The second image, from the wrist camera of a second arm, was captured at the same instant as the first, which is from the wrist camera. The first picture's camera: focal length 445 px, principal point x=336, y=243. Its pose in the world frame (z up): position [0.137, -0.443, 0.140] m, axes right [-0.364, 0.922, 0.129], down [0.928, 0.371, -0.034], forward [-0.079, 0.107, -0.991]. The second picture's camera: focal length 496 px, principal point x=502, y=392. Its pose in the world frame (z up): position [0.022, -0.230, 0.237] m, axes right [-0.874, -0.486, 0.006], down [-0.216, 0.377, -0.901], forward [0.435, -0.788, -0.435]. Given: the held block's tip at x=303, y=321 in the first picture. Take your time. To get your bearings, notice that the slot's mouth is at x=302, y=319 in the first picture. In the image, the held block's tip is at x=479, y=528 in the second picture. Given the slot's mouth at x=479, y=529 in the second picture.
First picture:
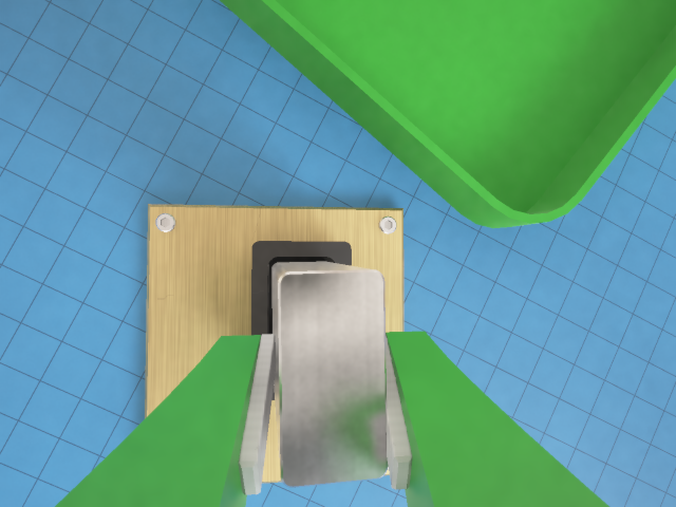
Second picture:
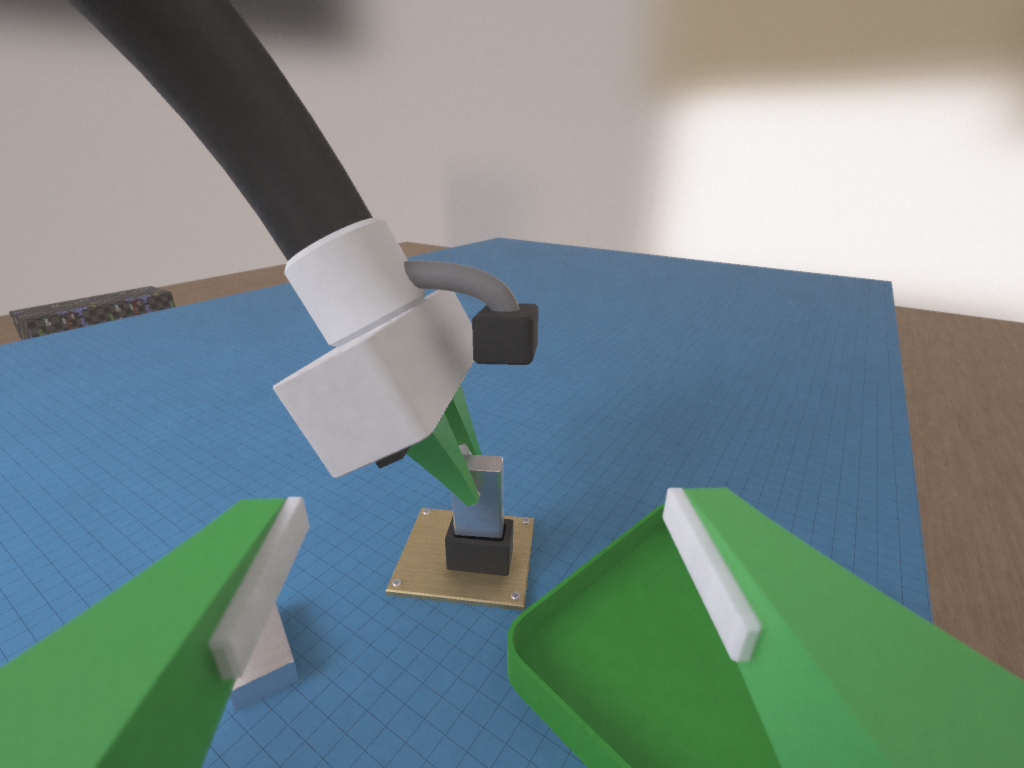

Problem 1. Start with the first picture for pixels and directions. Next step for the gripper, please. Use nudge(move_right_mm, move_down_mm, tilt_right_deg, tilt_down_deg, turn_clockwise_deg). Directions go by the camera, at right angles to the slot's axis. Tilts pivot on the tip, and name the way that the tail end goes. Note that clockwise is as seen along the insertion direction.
nudge(-0.2, -0.2, -2, -1, 1)
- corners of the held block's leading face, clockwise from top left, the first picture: x=271, y=262, x=332, y=261, x=333, y=378, x=273, y=382
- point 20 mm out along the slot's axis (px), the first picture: x=307, y=333
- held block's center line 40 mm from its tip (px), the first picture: x=325, y=361
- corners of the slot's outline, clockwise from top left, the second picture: x=457, y=518, x=507, y=523, x=503, y=542, x=451, y=537
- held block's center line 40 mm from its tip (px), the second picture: x=477, y=475
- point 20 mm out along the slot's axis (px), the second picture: x=479, y=503
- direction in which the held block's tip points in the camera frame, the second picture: [0.01, 0.89, 0.46]
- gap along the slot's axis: 2 mm
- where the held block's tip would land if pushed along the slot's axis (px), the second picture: x=479, y=530
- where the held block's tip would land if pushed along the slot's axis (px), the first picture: x=302, y=320

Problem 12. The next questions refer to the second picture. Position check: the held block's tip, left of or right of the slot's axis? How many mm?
0 mm
